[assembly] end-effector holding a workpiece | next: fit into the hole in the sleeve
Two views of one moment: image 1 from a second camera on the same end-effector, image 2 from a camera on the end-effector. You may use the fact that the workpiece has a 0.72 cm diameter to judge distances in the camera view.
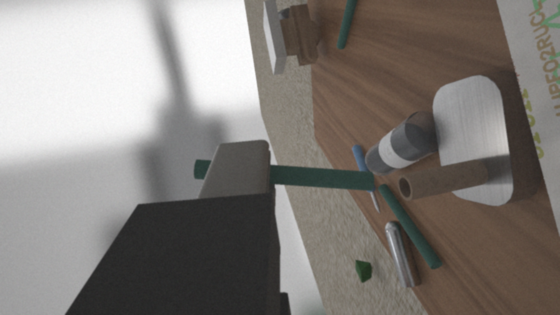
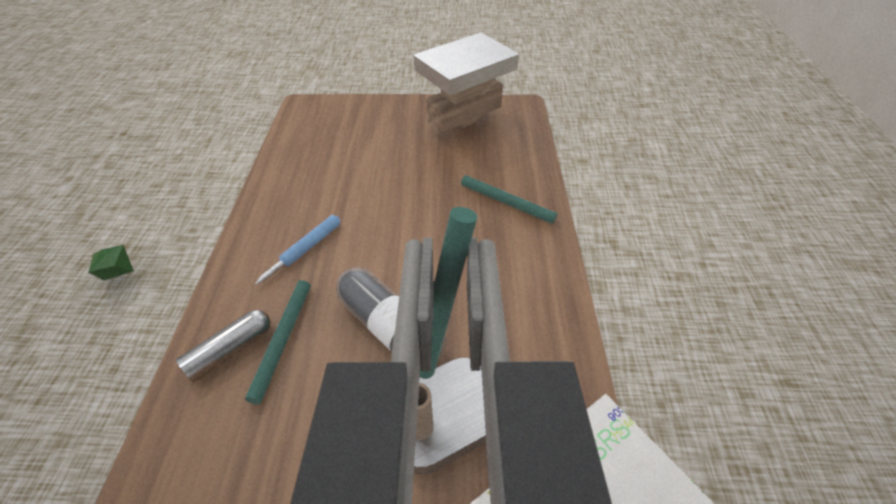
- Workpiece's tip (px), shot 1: x=370, y=181
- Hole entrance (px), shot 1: x=404, y=187
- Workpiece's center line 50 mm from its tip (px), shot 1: x=237, y=171
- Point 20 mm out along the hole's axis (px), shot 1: x=353, y=198
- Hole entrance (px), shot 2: x=417, y=395
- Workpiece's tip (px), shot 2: x=424, y=370
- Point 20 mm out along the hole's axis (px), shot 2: x=413, y=369
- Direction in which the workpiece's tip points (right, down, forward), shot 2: [-0.19, 0.77, 0.61]
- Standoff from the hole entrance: 11.7 mm
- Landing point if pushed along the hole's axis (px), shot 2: x=425, y=385
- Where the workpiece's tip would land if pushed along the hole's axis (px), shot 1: x=399, y=175
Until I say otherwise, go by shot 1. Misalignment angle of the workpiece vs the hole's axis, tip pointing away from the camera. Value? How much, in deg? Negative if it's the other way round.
-1
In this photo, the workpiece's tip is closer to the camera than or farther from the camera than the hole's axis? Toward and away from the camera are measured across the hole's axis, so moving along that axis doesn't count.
Farther
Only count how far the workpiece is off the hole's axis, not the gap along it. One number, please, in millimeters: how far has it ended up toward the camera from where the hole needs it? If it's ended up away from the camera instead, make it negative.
-1.1 mm
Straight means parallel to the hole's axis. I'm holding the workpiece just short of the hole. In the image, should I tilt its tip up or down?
Up
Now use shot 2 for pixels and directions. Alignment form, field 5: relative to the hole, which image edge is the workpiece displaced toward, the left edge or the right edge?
Right edge
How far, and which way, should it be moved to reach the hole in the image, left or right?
3.5 mm left
